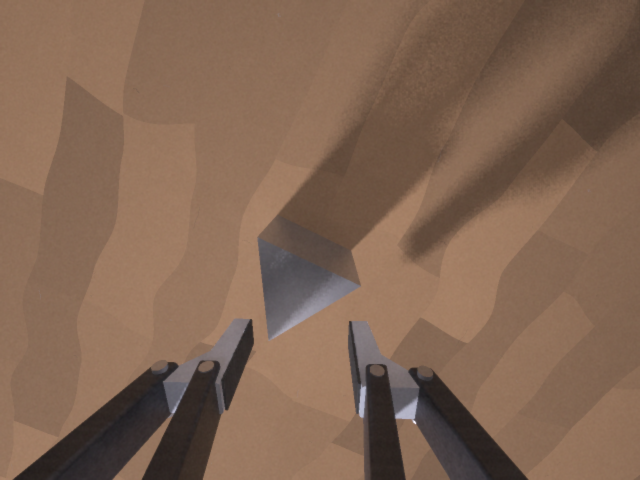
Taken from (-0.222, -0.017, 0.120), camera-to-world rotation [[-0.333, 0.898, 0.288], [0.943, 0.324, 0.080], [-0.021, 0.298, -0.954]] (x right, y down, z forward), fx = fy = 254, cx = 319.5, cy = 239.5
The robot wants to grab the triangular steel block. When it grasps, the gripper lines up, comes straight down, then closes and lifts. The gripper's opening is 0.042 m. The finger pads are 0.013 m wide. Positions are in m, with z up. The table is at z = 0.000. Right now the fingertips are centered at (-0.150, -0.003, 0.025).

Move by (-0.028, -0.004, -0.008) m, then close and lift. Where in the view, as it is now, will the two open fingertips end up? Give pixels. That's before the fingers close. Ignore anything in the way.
(266, 266) and (362, 268)

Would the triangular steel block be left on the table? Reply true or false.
false

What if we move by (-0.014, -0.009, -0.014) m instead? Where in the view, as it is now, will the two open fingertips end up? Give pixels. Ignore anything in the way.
(251, 283) and (339, 285)

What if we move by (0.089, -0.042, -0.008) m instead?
(145, 425) and (219, 427)

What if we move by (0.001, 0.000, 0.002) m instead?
(251, 335) and (347, 337)

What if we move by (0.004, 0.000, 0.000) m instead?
(250, 337) and (344, 339)

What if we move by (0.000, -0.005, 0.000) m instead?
(243, 328) and (338, 330)

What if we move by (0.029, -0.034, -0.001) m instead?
(166, 358) and (256, 360)
